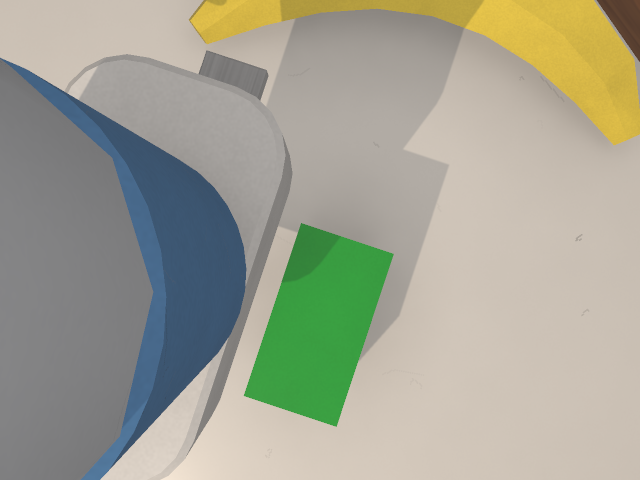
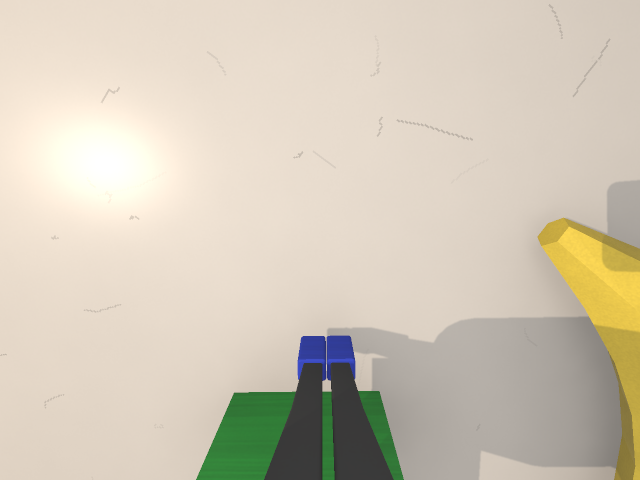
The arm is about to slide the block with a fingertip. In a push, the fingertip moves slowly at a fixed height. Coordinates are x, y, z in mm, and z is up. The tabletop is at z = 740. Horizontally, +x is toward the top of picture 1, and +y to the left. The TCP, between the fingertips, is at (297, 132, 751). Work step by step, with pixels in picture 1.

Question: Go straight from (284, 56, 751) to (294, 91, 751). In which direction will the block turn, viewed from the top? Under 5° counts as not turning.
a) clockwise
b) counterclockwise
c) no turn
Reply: Center of mass: (318, 315)
Path: (422, 291) to (329, 264)
Looking along the push, its line passes 18 mm right of the center of mass.
Pushing on the right turns it counterclockwise.
Answer: b
